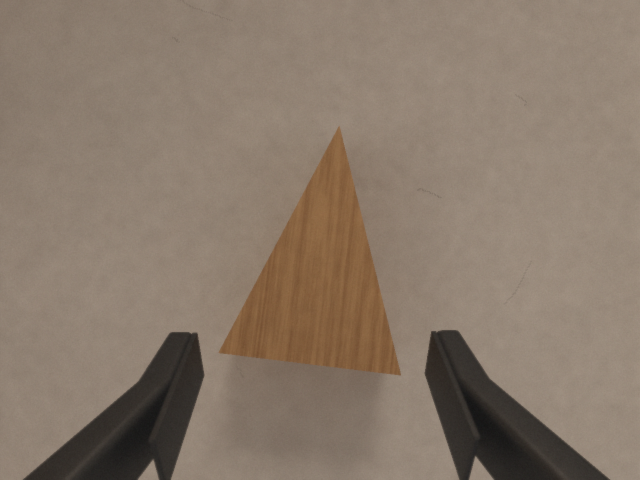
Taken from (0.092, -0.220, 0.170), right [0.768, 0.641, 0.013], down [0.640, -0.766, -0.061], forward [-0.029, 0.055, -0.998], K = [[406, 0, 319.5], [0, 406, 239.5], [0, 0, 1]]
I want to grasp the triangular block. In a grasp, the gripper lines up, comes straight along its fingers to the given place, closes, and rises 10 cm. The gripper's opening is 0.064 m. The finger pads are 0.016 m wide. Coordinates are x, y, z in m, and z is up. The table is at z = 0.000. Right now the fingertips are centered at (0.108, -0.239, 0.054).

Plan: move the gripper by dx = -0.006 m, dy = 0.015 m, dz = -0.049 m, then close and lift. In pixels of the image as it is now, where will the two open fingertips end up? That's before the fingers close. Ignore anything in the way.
(248, 289) and (405, 288)

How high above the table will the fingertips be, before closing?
0.004 m

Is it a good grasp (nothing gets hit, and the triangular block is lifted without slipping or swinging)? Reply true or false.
false

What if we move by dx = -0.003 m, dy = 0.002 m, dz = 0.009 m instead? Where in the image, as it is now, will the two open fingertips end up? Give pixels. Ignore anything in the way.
(188, 348) and (433, 346)

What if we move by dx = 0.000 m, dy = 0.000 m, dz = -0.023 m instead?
(220, 339) and (408, 337)

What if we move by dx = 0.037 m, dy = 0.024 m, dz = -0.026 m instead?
(347, 352) and (530, 351)

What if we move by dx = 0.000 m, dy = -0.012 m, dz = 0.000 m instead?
(173, 387) and (400, 385)
